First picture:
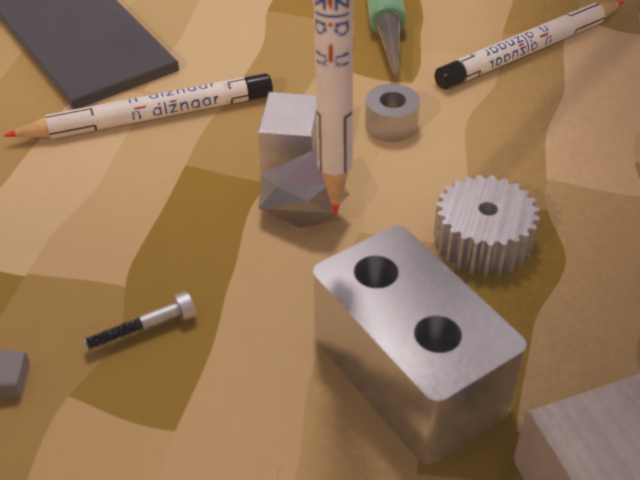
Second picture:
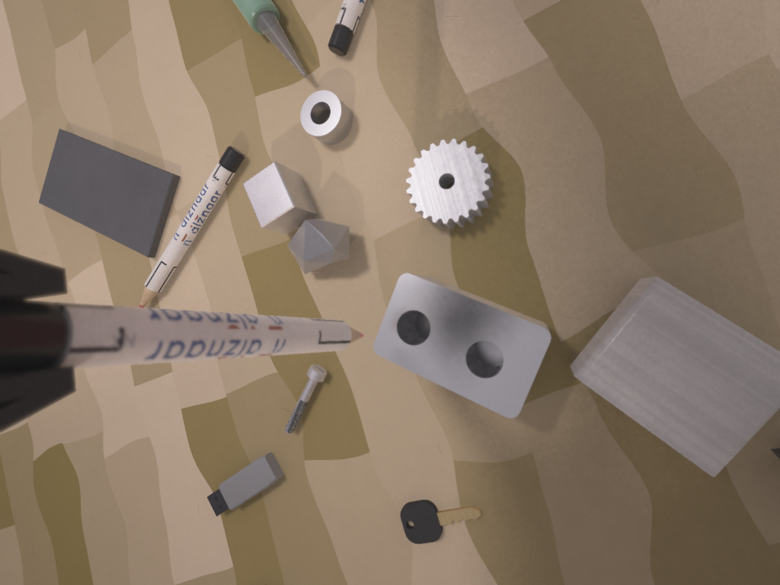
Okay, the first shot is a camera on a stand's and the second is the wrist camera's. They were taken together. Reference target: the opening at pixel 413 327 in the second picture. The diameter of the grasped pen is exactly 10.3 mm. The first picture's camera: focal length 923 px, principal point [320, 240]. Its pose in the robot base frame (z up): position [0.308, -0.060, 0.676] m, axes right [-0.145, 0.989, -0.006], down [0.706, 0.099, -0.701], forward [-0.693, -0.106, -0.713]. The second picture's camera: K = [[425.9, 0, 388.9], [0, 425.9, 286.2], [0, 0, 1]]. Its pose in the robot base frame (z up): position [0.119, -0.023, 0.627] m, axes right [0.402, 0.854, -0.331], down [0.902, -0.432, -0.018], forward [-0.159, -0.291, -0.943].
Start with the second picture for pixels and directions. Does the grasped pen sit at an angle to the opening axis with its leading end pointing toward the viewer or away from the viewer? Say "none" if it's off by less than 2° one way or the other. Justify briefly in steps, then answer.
If it were straight, the grasped pen would be seen about 24° from end-on
It's seen about 27° from end-on
Its tail end leans 27 - 24 = 3° away from the viewer, so its leading end points toward the viewer
=> toward

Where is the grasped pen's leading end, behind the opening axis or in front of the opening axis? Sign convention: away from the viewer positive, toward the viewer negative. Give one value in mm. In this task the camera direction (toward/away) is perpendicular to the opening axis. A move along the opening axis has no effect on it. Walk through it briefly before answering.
The second picture: leading end at [362, 335], opening at [413, 327]
The first picture: leading end at [335, 213], opening at [376, 271]
Let g be the gap along the axis, d the offset away from the second picture's camera, and s the offset downward in the second picture
s ≈ -1.8 mm
In the second picture it looks 19.1 mm out along the axis: 0.29 g + 0.96 d + 0.02 s = 19.1
In the first picture it looks 17.0 mm out along the axis: 0.68 g + 0.18 d - 0.71 s = 17.0
Solving: g = 19.4 mm, d = 14.1 mm
=> 14.1

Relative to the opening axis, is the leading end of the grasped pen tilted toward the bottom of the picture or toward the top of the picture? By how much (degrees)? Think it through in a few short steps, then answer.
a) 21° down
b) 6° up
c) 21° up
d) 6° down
Leading end at [362, 335]
50 mm back along its center line: [277, 335]
If it were straight, that would be at [288, 352]
The difference has a component of 19.0 px toward the top of the picture
At about 3.78 px/mm, that's 19.0 / 3.78 = 5.0 mm
Its tail end leans asin(5.0 / 50) = 6° that way, so its leading end points toward the bottom of the picture
=> d
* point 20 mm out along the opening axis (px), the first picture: [378, 226]
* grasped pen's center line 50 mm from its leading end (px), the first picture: [334, 67]
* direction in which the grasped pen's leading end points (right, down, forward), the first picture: [0.02, 0.78, 0.63]
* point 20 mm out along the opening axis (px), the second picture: [398, 331]
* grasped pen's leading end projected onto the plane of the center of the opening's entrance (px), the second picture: [380, 331]
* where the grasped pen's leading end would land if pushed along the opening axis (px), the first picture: [335, 257]
